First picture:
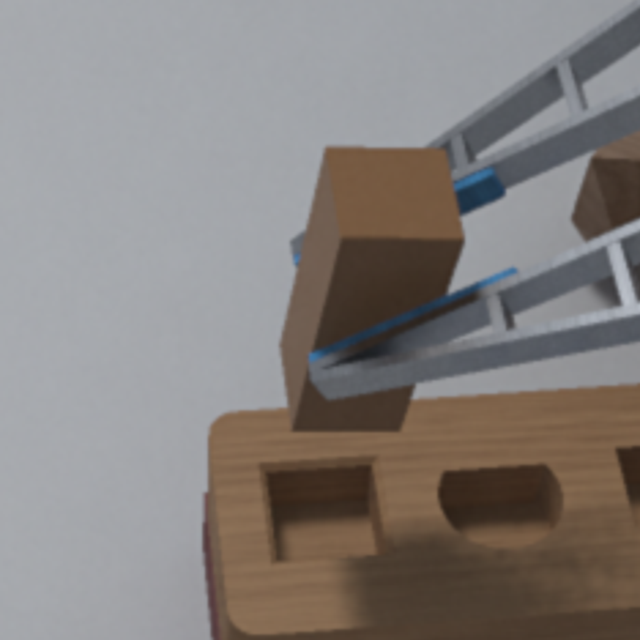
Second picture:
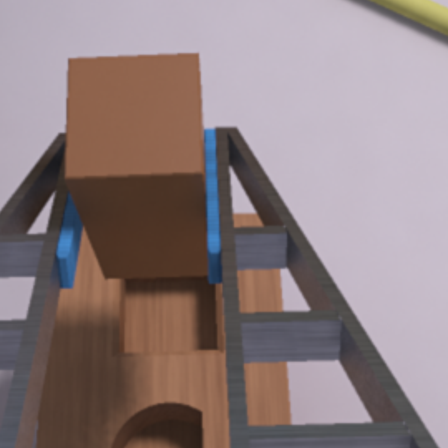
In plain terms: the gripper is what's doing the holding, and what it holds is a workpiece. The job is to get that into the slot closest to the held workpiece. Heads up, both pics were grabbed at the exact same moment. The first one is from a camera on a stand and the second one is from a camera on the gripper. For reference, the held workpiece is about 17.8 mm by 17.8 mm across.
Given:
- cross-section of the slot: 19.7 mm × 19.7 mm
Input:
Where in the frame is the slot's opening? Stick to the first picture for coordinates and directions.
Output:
[326, 508]
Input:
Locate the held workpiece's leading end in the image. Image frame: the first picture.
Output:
[338, 388]
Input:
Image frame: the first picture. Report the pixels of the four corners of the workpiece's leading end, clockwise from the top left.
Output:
[279, 345], [384, 346], [400, 432], [291, 432]
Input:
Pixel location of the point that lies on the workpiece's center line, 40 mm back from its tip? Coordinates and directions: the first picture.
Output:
[387, 216]
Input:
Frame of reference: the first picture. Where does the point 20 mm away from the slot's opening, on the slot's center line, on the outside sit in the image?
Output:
[333, 442]
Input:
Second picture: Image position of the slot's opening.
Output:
[167, 302]
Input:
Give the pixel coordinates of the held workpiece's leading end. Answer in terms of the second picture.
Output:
[157, 227]
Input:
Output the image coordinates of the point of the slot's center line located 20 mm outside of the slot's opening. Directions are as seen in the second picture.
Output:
[161, 262]
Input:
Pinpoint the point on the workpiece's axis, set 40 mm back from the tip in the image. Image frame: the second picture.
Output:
[136, 129]
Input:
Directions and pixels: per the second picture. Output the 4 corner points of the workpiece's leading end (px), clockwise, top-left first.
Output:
[106, 182], [206, 178], [210, 276], [105, 279]
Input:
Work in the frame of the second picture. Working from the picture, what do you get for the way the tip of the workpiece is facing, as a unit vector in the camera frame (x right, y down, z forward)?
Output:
[0.04, 0.42, 0.91]
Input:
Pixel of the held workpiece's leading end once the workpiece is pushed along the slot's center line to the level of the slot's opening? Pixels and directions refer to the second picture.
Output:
[167, 302]
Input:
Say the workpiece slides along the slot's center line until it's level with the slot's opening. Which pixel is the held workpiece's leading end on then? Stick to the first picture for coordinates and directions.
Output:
[325, 508]
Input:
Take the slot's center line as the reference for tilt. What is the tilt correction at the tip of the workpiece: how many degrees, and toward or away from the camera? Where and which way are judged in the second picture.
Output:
6° toward the camera
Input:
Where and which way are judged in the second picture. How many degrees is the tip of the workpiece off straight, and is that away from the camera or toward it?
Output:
6°, away from the camera
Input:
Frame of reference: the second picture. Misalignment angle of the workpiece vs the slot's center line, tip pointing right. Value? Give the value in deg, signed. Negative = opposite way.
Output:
1
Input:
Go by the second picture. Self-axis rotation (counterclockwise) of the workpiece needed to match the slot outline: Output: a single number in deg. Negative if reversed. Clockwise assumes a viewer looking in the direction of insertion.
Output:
0
